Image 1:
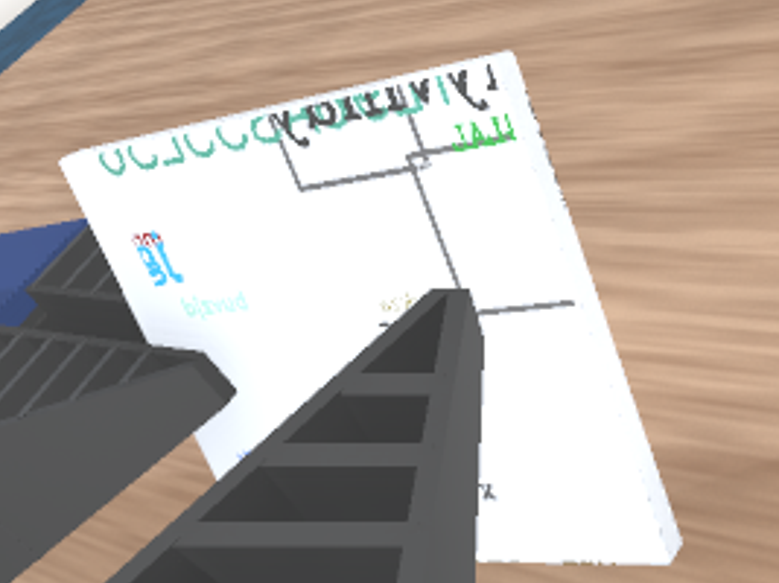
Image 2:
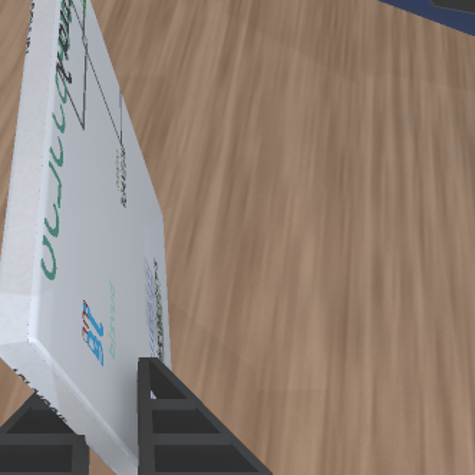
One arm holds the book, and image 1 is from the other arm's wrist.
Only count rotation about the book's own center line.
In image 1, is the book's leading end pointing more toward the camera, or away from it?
Toward

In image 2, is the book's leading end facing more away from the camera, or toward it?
Away

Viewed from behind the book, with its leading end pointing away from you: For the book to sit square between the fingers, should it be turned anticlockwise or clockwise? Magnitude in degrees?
17 deg clockwise
